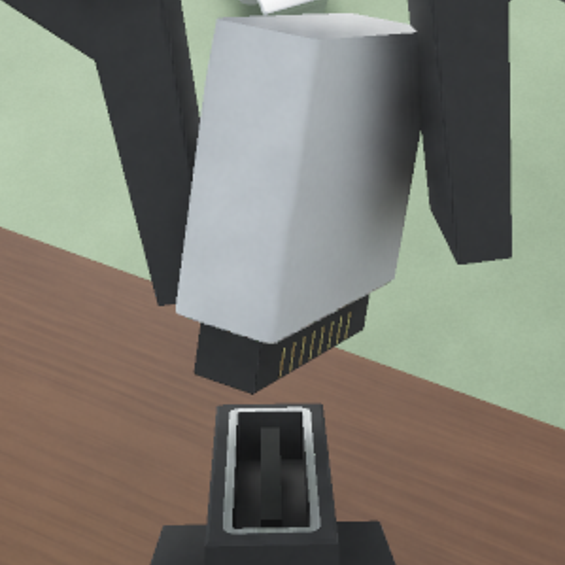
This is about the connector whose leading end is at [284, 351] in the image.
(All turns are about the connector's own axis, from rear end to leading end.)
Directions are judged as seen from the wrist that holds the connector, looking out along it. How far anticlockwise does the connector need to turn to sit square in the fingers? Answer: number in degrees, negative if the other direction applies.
29

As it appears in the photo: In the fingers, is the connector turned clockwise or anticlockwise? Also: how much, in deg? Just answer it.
29 degrees clockwise

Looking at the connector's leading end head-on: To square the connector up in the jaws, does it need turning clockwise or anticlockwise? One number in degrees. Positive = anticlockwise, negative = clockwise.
-29
